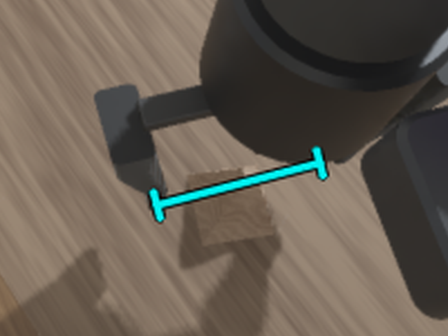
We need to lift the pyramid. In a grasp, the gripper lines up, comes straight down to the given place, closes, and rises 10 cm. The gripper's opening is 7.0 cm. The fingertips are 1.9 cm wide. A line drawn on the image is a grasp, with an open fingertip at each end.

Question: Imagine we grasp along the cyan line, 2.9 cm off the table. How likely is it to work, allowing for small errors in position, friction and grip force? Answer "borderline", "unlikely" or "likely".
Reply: likely
